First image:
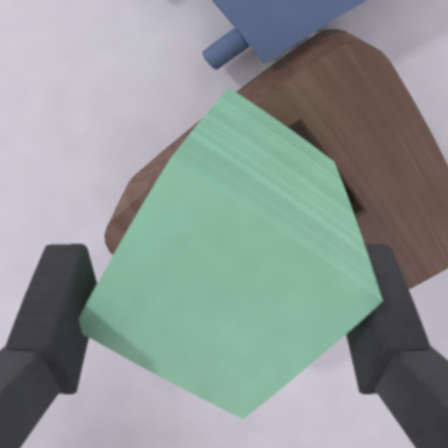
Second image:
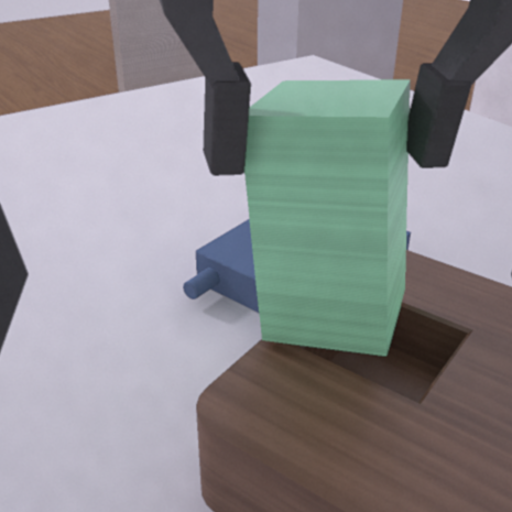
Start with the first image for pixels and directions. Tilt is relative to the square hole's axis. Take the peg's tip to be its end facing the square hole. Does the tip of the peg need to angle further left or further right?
Further left
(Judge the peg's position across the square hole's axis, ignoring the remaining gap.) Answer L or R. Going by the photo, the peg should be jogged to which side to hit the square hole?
R
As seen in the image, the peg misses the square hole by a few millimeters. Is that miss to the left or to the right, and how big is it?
To the left, 11 mm
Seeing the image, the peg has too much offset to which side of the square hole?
The left
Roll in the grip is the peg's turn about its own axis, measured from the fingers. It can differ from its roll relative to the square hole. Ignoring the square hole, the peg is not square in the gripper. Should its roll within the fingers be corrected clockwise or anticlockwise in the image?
Anticlockwise
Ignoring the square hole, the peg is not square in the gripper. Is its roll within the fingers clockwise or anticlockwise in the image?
Clockwise
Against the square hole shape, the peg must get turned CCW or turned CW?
CW
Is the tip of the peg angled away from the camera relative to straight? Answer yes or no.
yes
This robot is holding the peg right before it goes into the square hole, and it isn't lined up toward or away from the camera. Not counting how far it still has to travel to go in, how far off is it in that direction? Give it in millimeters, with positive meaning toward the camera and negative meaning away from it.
+12 mm
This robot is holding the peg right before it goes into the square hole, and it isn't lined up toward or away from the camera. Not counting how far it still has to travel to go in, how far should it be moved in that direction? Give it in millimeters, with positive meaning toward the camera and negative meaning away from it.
-12 mm
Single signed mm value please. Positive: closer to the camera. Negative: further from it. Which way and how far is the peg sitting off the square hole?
12
